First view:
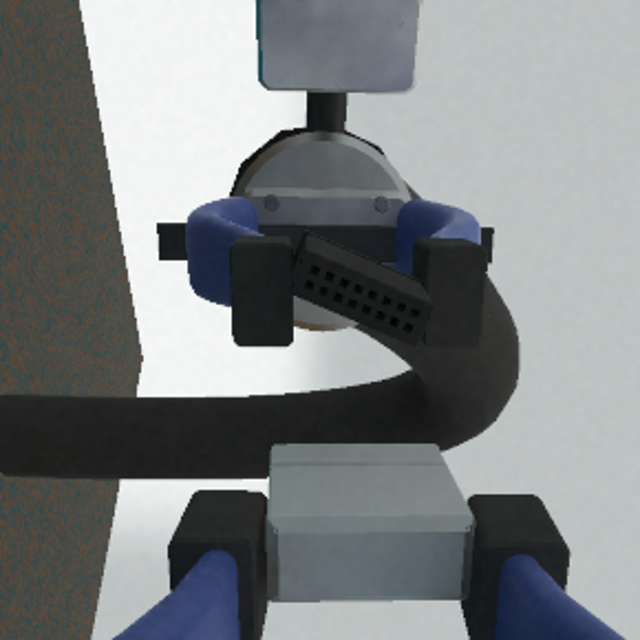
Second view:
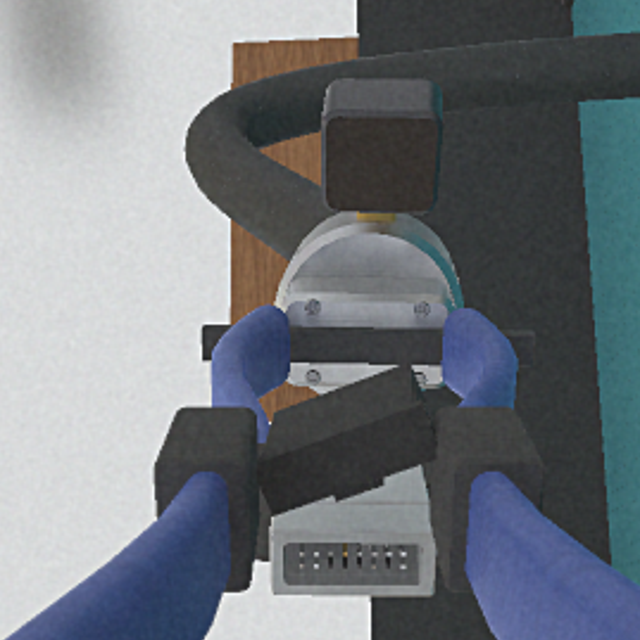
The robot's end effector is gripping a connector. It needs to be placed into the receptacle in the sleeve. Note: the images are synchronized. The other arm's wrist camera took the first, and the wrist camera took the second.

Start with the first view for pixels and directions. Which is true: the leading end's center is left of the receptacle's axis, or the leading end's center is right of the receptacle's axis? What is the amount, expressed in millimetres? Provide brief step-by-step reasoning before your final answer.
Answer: Leading end at (362, 299), receptacle at (354, 479)
Gap along the axis ≈ 3.1 mm
Pushed straight in, it lands at (363, 302)
Its miss has a component of 9.1 px right
Scale that way ≈ 6.04 px/mm
Offset = 9.1 / 6.04 = 1.5 mm
=> 1.5 mm right
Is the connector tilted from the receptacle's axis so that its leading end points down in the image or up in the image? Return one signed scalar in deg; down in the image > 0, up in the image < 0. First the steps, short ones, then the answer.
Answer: Leading end at (362, 299)
20 mm back along its center line: (358, 279)
If it were straight, that would be at (354, 283)
The difference has a component of 3.9 px up in the image
At about 5.65 px/mm, that's 3.9 / 5.65 = 0.7 mm
Its back end leans asin(0.7 / 20) = 2° that way, so its leading end points down in the image
=> 2
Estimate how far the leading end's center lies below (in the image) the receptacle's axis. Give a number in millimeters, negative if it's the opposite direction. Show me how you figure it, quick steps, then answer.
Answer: Leading end at (362, 299), receptacle at (354, 479)
Gap along the axis ≈ 3.1 mm
Pushed straight in, it lands at (363, 302)
Its miss has a component of 176.2 px up in the image
Scale that way ≈ 5.95 px/mm
Offset = 176.2 / 5.95 = 29.6 mm
=> -29.6
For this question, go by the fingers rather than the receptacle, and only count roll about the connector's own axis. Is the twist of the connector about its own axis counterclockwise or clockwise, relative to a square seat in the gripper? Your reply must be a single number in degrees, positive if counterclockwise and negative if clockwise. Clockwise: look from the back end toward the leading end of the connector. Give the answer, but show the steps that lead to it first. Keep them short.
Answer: Across its leading end, its midline runs from (296, 271) to (426, 327)
Square in the fingers, that would run from (291, 298) to (433, 300)
So it's rolled about 22° counterclockwise
=> 22
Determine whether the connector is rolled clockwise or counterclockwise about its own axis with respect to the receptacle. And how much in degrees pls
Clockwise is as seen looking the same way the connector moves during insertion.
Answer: 22° counterclockwise
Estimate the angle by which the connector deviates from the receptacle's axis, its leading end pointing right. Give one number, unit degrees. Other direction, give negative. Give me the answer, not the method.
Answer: -2
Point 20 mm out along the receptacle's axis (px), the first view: (347, 444)
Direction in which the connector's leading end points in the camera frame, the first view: [0.03, 0.42, -0.91]
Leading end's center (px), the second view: (349, 408)
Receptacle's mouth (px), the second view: (352, 564)
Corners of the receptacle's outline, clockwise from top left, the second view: (283, 543), (423, 543), (421, 585), (283, 585)
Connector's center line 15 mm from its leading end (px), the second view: (347, 440)
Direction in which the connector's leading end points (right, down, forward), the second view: [0.06, -0.34, 0.94]
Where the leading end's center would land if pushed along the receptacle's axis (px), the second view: (348, 401)
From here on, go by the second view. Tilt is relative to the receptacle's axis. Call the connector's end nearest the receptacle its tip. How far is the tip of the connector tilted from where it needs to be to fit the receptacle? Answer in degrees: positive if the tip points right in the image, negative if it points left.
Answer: +2°
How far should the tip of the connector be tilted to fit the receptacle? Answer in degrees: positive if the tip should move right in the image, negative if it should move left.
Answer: -2°
